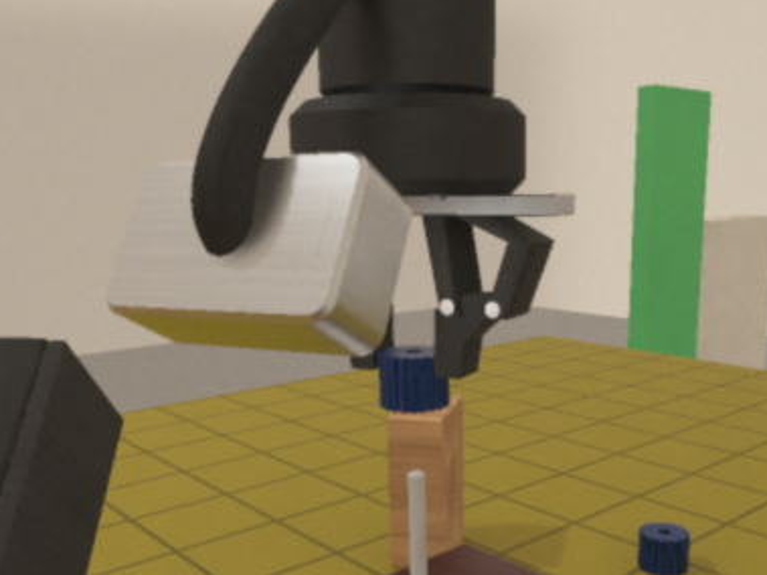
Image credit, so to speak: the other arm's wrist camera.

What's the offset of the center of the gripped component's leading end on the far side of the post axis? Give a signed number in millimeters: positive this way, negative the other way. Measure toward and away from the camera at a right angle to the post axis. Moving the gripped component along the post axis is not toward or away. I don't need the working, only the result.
0.0
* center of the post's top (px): (416, 473)
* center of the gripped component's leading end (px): (414, 404)
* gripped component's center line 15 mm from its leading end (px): (413, 359)
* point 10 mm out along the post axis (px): (415, 444)
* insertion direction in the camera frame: [0.01, 0.97, 0.24]
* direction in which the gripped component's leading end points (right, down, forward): [0.01, 0.97, 0.24]
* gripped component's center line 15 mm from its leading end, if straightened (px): (413, 359)
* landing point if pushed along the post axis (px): (416, 473)
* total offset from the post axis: 0.0 mm
